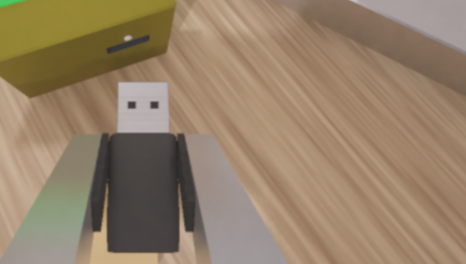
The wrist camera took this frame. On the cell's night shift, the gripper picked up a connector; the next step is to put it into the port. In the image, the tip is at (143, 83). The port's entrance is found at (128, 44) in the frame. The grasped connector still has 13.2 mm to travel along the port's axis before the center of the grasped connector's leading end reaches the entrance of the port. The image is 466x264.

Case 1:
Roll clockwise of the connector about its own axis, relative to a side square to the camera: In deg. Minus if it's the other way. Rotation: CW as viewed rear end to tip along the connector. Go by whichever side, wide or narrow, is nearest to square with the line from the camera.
0
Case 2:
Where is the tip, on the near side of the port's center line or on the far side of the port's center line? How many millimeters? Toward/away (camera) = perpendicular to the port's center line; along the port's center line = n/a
near side, 6 mm
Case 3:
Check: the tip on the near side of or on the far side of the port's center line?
near side
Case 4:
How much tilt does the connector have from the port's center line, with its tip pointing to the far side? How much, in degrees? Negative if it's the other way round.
3
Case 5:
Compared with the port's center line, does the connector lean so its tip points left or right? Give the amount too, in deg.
right, 19 degrees
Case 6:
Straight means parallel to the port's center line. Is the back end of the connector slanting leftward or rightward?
It slants leftward.
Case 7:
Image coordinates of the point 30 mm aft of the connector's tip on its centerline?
(143, 225)
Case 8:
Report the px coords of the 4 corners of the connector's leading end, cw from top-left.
(118, 81), (168, 81), (166, 86), (119, 86)
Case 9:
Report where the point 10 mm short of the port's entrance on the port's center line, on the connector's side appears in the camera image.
(140, 77)
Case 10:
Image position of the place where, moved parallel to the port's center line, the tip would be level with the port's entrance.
(126, 36)
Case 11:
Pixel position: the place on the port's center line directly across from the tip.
(144, 89)
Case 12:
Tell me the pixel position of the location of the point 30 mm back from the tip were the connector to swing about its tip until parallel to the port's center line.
(189, 216)
